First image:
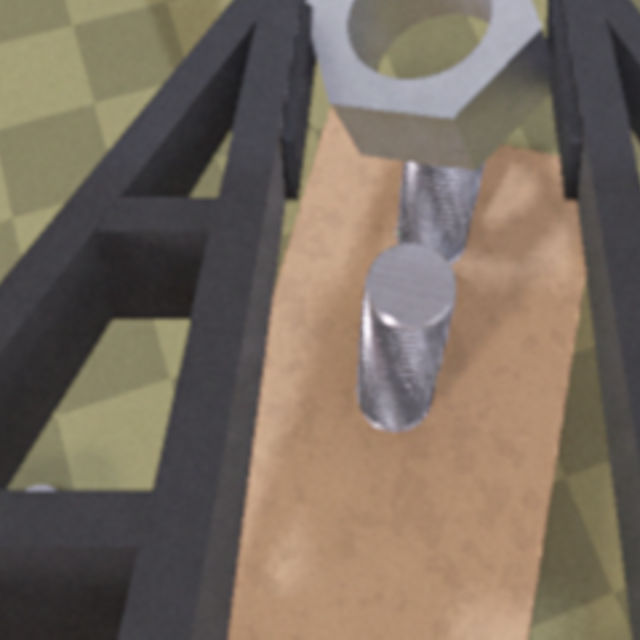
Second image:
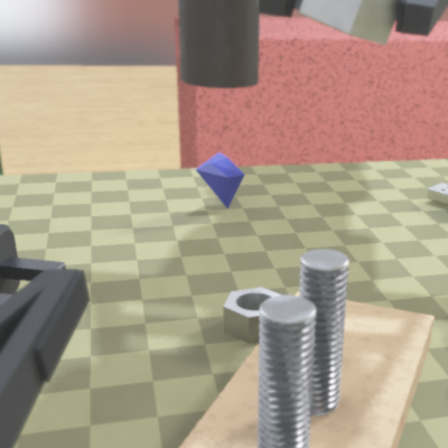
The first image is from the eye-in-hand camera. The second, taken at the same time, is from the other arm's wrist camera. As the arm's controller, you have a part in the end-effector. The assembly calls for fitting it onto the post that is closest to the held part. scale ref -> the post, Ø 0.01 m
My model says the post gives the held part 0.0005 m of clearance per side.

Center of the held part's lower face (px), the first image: (444, 73)
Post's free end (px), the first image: (411, 283)
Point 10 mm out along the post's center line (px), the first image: (417, 243)
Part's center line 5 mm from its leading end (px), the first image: (429, 40)
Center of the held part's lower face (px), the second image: (338, 25)
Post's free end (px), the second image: (324, 258)
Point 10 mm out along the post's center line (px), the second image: (327, 210)
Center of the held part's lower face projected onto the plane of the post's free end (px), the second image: (325, 255)
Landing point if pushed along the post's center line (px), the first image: (410, 294)

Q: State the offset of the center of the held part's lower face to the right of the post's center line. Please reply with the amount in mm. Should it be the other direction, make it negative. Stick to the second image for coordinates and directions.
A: +0.1

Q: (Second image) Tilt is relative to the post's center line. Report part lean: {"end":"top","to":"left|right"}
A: {"end":"top","to":"right"}

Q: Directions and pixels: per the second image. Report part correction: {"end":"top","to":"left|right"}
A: {"end":"top","to":"left"}

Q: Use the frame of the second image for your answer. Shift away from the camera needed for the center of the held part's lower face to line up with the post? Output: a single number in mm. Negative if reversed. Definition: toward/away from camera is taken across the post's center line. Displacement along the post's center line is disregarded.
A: -1.2

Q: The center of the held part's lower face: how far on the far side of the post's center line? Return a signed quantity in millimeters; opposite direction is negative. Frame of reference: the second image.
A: +1.2
